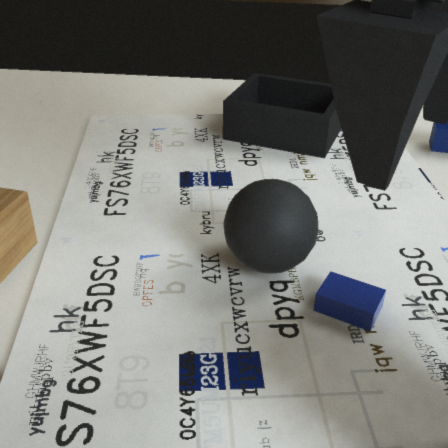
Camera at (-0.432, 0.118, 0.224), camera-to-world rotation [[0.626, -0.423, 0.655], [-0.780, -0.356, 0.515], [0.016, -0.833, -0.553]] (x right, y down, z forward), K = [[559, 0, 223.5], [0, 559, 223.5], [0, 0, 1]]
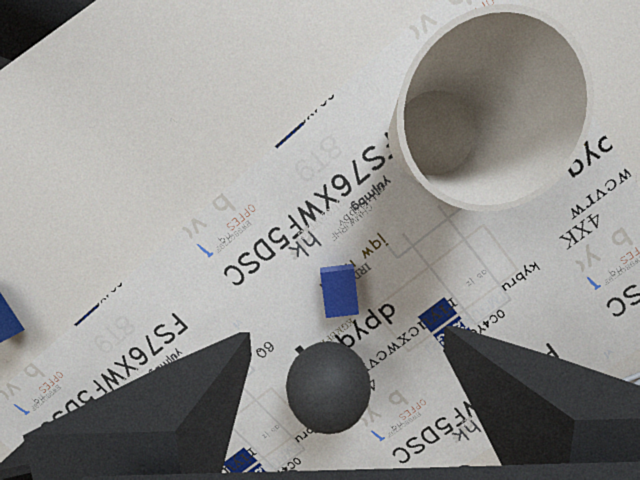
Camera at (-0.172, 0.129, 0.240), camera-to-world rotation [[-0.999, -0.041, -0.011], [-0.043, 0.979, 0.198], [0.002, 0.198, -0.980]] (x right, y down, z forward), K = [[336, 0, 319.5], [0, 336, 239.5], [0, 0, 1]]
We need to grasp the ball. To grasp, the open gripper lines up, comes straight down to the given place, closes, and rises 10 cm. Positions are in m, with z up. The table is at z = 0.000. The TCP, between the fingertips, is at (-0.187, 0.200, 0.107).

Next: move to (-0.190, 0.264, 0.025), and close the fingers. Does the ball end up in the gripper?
Yes
